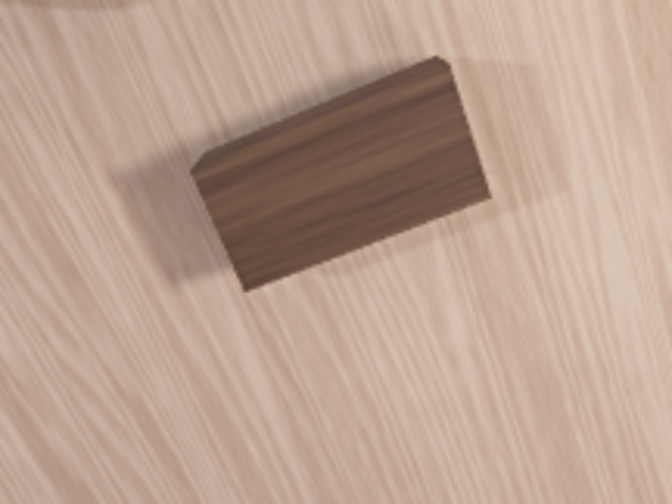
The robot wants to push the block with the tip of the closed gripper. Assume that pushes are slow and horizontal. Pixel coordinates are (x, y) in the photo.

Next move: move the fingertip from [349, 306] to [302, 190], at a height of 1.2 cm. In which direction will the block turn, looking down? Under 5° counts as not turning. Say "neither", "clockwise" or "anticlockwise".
clockwise
